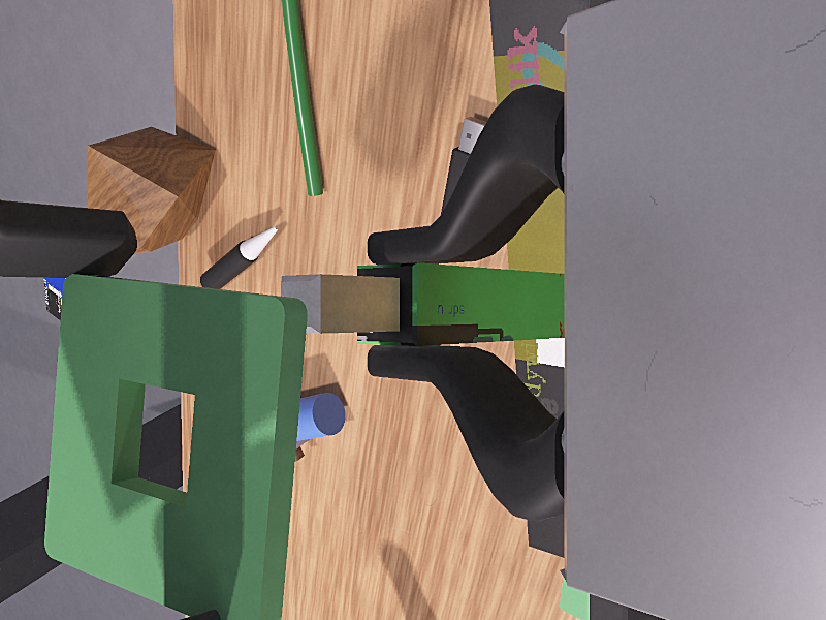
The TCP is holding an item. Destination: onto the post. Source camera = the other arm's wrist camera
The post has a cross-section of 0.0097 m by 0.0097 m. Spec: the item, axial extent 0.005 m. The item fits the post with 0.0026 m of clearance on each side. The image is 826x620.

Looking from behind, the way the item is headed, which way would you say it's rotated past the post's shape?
Clockwise.
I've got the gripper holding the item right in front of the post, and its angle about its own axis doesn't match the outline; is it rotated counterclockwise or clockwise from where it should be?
It's rotated 5° clockwise from where it should be.
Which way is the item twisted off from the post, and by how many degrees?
Clockwise, 5°
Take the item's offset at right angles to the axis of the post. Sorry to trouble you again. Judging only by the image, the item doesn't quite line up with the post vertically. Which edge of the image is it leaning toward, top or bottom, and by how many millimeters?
Bottom, 18.9 mm
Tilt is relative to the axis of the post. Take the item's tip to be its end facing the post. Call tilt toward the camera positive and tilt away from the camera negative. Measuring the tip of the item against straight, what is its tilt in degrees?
-10°
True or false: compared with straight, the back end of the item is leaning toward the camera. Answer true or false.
true
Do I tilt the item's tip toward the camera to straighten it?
Yes.
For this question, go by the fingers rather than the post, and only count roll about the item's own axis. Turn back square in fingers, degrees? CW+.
-30°
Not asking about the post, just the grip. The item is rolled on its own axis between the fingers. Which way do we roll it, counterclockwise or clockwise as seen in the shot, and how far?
Counterclockwise, 30°
